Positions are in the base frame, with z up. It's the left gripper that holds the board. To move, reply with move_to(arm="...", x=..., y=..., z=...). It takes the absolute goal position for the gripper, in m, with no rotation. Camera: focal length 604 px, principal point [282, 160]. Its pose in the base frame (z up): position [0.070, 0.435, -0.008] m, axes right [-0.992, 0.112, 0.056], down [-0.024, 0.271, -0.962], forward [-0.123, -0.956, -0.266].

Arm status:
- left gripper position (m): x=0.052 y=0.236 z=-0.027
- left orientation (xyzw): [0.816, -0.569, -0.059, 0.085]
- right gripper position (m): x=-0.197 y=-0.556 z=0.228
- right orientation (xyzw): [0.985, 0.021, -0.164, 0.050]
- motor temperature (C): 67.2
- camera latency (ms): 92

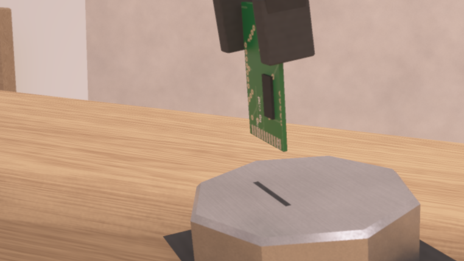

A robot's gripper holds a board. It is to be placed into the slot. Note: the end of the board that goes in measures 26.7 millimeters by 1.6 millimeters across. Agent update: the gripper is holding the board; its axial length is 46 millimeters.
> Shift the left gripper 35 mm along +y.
move_to(arm="left", x=0.052, y=0.271, z=-0.027)
